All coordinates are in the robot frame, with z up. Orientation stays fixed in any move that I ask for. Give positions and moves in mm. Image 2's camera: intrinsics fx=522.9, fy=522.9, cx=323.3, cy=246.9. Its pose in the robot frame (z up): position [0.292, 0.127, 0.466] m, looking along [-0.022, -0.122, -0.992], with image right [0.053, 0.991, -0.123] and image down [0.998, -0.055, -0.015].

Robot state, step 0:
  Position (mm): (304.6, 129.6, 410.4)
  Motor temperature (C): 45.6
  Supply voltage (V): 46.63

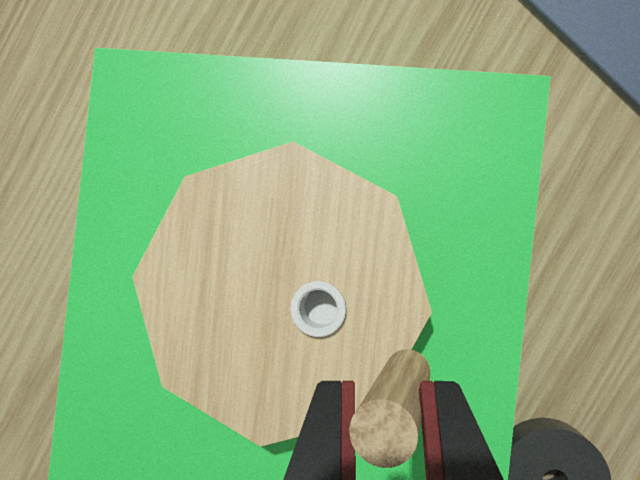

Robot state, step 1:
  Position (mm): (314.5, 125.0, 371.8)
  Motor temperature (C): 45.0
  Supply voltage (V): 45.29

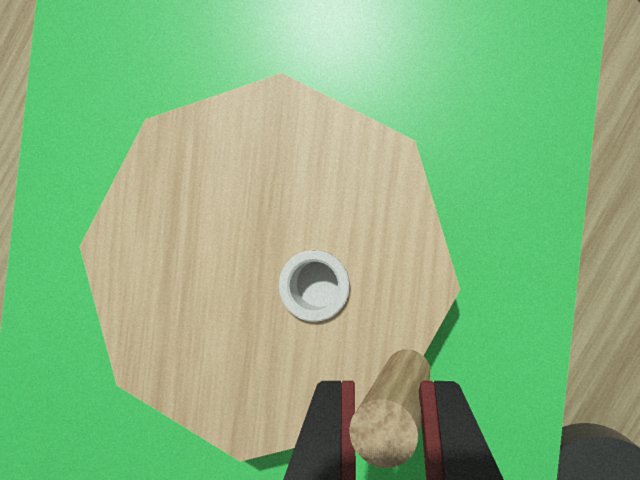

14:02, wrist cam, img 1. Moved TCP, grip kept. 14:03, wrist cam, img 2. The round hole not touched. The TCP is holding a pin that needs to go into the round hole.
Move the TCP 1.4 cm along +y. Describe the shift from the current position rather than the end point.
(0.0, 14.0, 0.0)
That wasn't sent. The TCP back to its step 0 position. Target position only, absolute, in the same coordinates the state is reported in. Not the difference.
(304.6, 129.6, 410.4)
